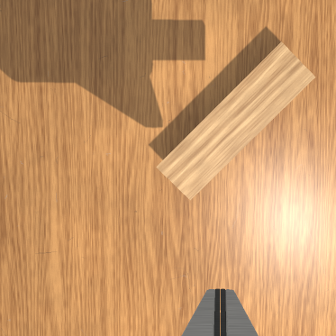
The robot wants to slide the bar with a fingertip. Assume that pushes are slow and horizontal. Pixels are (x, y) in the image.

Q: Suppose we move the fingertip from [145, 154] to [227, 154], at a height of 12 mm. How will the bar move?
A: It slides, and turns counterclockwise by about 35° (seen from above).
